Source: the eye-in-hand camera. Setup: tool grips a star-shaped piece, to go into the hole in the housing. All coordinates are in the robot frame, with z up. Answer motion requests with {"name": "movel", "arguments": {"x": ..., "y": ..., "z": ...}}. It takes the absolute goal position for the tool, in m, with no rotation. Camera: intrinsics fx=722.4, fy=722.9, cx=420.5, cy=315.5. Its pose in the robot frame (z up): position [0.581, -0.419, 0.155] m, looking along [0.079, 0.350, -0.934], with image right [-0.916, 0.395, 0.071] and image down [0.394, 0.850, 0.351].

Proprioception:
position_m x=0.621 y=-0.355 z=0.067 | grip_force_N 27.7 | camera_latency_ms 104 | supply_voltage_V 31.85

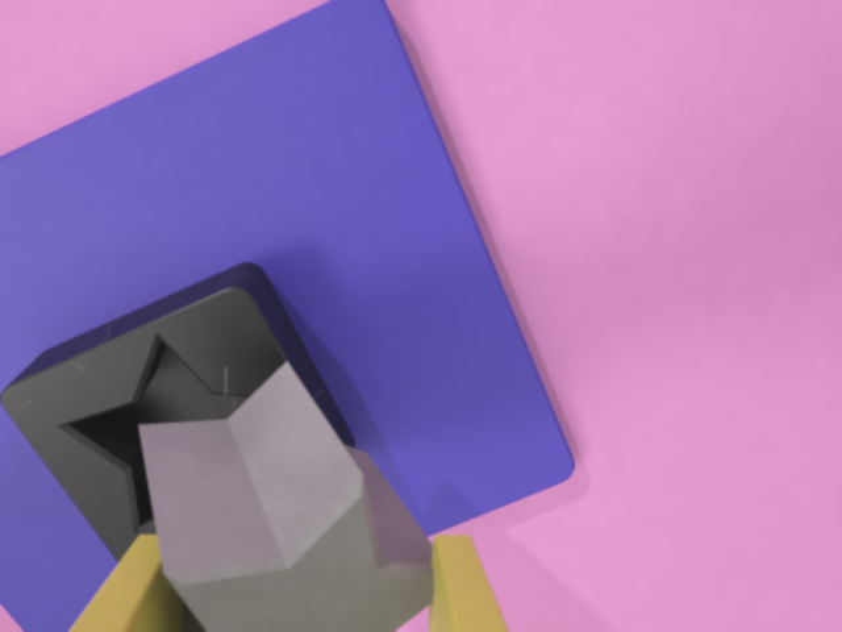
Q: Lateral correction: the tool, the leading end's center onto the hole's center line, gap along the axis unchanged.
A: {"name": "movel", "arguments": {"x": 0.636, "y": -0.359, "z": 0.067}}
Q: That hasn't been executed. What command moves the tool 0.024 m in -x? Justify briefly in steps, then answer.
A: Now at x=0.621 y=-0.355 z=0.067
Move by x=-0.024 y=0.000 z=0.000
x: 0.621 - 0.024 = 0.597
y: -0.355 + 0.000 = -0.355
z: 0.067 + 0.000 = 0.067
=> {"name": "movel", "arguments": {"x": 0.597, "y": -0.355, "z": 0.067}}
